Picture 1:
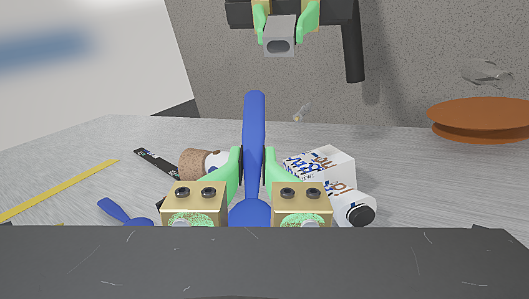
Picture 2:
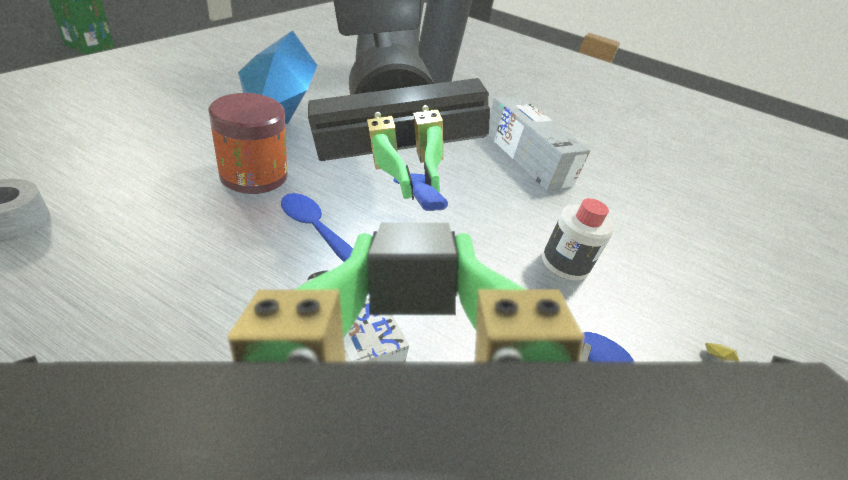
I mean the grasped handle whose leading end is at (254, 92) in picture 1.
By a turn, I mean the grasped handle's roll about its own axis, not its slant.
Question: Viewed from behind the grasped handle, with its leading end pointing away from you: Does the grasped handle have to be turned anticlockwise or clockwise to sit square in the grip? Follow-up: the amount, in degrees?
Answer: 5° clockwise
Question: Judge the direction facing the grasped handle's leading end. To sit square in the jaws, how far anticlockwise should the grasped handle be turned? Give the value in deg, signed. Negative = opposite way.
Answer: 5
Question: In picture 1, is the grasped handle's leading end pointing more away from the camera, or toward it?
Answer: away
